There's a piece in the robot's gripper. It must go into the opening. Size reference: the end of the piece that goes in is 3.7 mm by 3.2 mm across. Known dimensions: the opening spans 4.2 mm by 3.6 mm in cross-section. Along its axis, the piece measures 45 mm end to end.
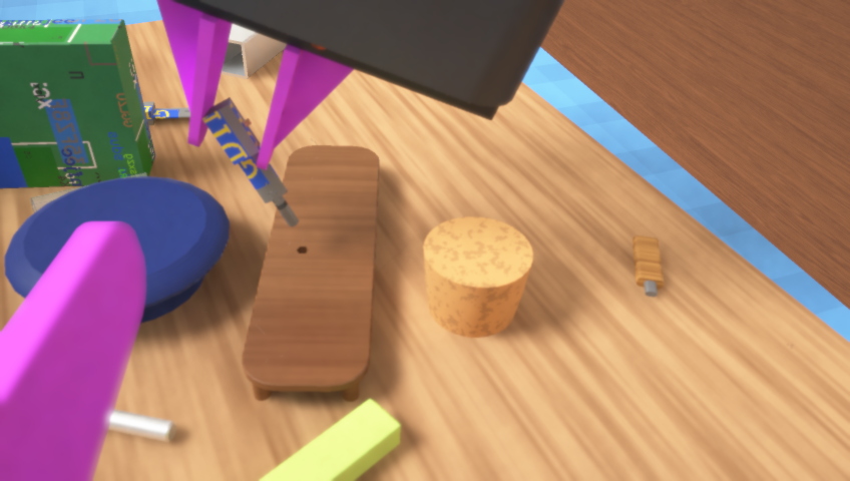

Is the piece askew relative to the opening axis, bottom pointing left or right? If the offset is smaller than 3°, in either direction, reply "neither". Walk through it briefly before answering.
Bottom at [294, 223]
30 mm back along its center line: [243, 148]
If it were straight, that would be at [287, 144]
The difference has a component of 44.2 px left
At about 3.39 px/mm, that's 44.2 / 3.39 = 13.0 mm
Its top leans asin(13.0 / 30) = 26° that way, so its bottom points right
Answer: right
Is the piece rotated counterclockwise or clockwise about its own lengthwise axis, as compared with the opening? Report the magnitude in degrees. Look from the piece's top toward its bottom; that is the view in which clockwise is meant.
Can't tell exactly from this view: somewhere between 14° clockwise and 20° counterclockwise. A closer look or another angle would help.
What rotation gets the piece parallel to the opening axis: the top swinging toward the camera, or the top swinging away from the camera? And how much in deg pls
toward, 11°
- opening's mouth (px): [302, 250]
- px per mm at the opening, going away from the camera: 1.9
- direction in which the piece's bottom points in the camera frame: [0.43, 0.75, 0.50]
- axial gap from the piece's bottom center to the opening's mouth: 12.6 mm
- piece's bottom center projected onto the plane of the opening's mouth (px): [297, 253]
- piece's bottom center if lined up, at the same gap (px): [300, 220]
